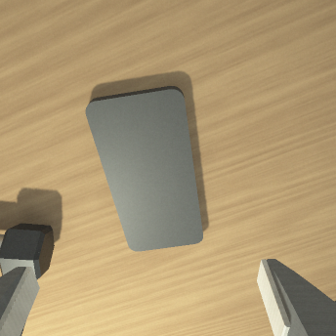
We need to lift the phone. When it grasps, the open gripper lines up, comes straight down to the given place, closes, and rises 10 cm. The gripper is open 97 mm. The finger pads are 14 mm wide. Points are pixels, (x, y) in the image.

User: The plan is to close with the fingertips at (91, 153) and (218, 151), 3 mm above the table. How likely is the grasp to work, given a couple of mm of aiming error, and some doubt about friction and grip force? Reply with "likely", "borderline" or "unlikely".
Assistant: likely
